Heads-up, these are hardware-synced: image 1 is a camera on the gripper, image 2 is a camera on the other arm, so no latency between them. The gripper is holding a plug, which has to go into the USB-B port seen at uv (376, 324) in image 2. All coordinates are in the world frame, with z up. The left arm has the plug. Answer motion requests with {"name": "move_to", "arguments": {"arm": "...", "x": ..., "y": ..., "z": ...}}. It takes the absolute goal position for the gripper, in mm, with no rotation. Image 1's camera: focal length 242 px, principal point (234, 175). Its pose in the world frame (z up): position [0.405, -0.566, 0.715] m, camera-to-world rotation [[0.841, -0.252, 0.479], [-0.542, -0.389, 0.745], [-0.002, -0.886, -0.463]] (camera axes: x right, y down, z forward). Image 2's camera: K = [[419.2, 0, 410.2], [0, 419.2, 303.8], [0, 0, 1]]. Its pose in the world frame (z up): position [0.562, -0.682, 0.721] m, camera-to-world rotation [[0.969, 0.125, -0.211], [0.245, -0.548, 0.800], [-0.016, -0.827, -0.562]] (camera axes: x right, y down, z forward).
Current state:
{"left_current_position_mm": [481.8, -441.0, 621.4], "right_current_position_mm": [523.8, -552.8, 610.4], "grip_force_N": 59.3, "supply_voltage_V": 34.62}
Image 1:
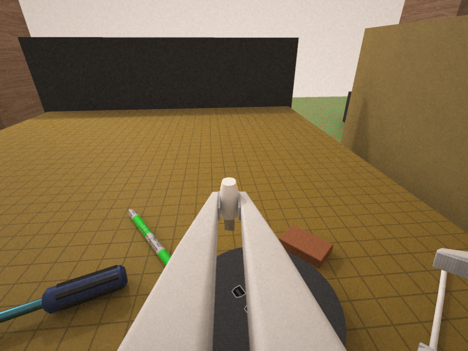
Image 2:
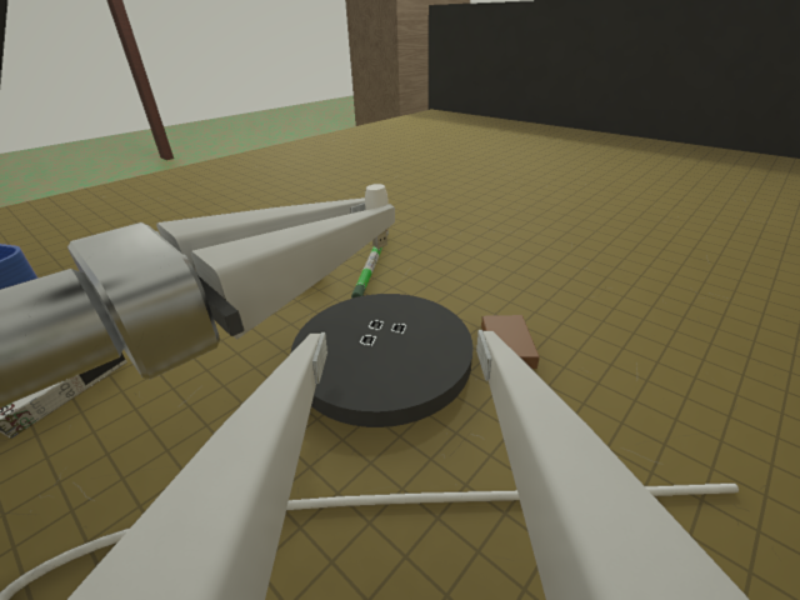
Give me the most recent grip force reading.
59.3 N
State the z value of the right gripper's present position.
610.4
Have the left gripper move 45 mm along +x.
{"name": "move_to", "arguments": {"arm": "left", "x": 526.8, "y": -441.0, "z": 621.4}}
